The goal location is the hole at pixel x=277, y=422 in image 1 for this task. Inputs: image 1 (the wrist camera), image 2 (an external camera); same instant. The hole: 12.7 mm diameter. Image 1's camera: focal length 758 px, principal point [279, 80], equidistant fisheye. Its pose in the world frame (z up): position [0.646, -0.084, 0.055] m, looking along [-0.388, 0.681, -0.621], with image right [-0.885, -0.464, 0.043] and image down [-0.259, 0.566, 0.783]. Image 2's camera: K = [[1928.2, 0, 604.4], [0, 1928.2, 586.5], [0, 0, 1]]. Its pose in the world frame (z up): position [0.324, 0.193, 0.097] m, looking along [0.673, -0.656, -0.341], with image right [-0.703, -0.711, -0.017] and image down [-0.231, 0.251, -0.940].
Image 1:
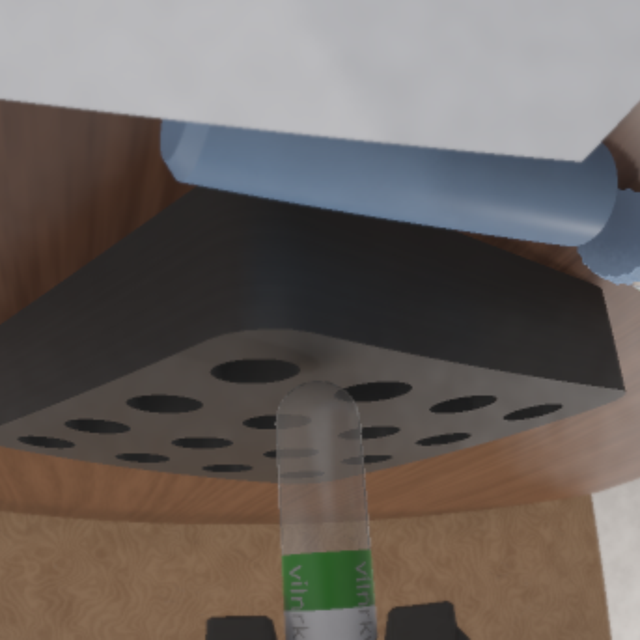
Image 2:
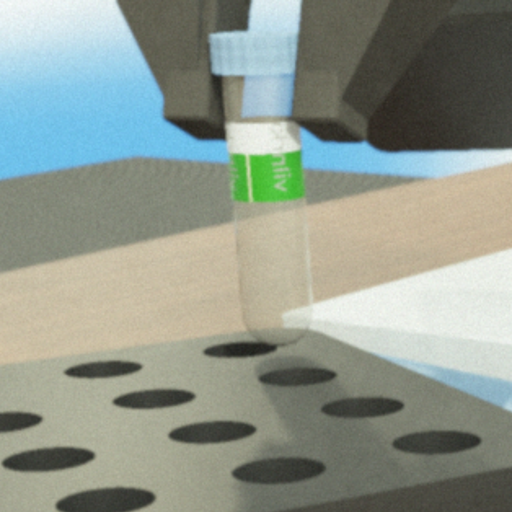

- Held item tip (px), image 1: [315, 382]
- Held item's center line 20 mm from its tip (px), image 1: [324, 519]
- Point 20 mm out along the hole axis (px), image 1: [282, 528]
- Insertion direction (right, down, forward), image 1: [-0.04, -0.78, 0.62]
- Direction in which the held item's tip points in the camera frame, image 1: [-0.04, -0.78, 0.62]
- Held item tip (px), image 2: [279, 345]
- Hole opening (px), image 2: [154, 398]
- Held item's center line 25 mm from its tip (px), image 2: [268, 195]
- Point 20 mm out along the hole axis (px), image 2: [141, 270]
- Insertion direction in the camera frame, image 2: [0.02, 0.94, 0.34]
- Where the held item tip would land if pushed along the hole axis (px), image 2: [280, 354]
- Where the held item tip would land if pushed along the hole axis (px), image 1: [314, 372]
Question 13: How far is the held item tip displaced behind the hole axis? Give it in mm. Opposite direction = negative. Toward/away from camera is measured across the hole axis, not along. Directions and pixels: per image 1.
-32.1
